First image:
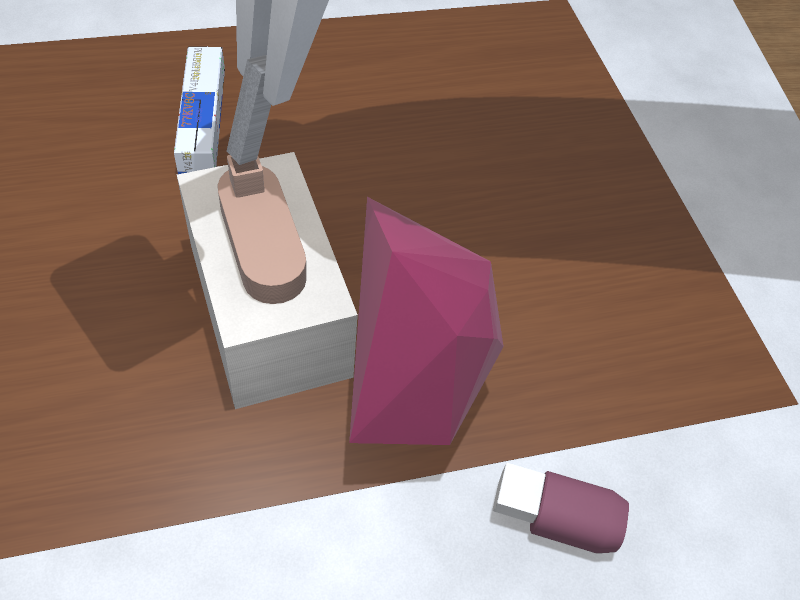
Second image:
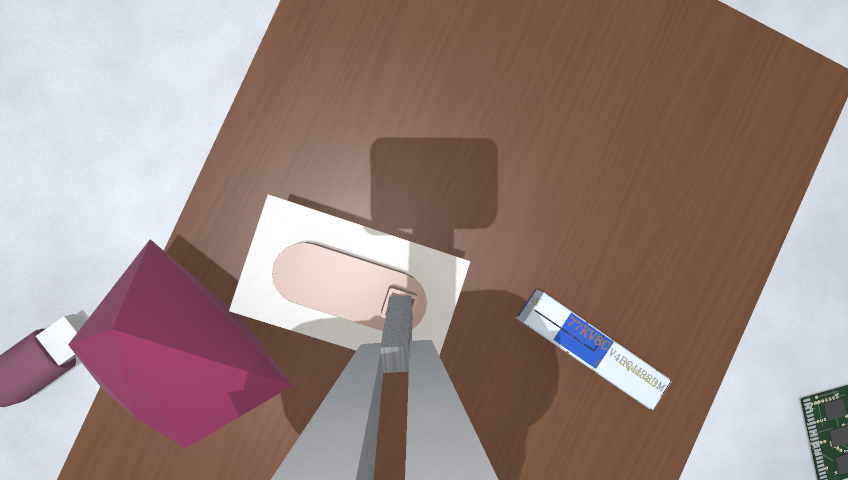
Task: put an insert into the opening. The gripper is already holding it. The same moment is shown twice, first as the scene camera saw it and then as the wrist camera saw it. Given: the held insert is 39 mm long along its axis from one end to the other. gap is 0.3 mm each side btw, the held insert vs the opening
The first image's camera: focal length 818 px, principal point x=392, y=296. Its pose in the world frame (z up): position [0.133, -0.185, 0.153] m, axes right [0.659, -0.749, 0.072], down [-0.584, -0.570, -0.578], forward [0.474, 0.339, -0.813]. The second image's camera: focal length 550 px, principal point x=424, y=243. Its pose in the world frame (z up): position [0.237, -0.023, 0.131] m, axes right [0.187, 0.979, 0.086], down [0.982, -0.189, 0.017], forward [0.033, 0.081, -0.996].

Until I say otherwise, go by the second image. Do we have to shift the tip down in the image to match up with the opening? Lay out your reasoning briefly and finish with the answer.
Tip at x=401, y=306, opening at x=399, y=307
Gap along the axis ≈ 4.1 mm
Pushed straight in, it lands at x=400, y=304
Its miss has a component of 2.1 px up in the image
Scale that way ≈ 2.86 px/mm
Offset = 2.1 / 2.86 = 0.7 mm
So: yes

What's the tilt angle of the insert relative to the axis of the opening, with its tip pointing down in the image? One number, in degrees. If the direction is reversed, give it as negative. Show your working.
Tip at x=401, y=306
30 mm back along its center line: x=396, y=345
If it were straight, that would be at x=405, y=320
The difference has a component of 25.7 px down in the image
At about 3.47 px/mm, that's 25.7 / 3.47 = 7.4 mm
Its tail end leans asin(7.4 / 30) = 14° that way, so its tip points up in the image
So: -14

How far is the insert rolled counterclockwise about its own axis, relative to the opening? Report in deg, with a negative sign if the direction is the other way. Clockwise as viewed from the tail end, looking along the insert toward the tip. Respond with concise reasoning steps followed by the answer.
Across its tip, its midline runs from x=389, y=307 to x=412, y=305
Matched to the opening, that would run from x=390, y=303 to x=411, y=309
So it's rolled about 22° counterclockwise
So: 22

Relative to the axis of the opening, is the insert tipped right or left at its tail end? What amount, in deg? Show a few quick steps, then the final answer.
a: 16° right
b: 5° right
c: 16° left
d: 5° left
Tip at x=401, y=306
30 mm back along its center line: x=396, y=345
If it were straight, that would be at x=405, y=320
The difference has a component of 8.5 px left
At about 3.48 px/mm, that's 8.5 / 3.48 = 2.4 mm
Its tail end leans asin(2.4 / 30) = 5° that way, so its tip points right
So: d
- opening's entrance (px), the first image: x=244, y=163
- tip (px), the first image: x=241, y=155
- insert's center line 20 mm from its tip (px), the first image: x=252, y=110
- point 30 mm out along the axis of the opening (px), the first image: x=237, y=97
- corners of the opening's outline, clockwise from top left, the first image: x=230, y=157, x=253, y=152, x=259, y=168, x=236, y=173
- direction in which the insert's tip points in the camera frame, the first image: [-0.31, 0.62, 0.72]
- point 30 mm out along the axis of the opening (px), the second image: x=404, y=320
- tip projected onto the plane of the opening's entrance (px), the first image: x=242, y=163

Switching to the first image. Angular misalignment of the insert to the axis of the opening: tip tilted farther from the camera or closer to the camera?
closer

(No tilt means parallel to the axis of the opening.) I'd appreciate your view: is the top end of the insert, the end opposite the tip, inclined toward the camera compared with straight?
No
